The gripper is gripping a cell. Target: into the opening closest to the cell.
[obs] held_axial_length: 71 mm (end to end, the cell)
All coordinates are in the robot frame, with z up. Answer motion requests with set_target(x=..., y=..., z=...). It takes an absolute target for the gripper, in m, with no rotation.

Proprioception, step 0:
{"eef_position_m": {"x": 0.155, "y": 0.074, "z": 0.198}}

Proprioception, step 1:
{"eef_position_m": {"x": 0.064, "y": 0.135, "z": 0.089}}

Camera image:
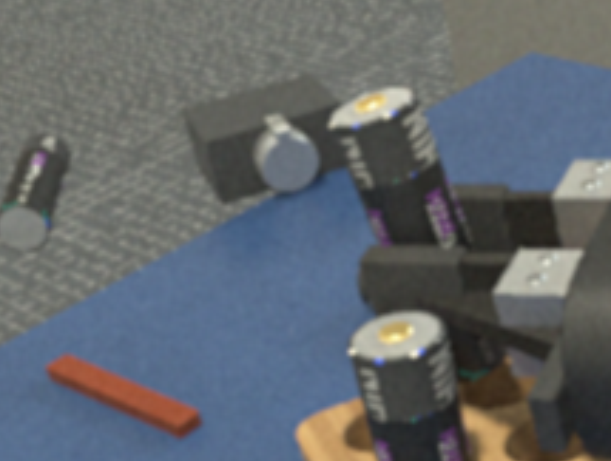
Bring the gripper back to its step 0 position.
set_target(x=0.155, y=0.074, z=0.198)
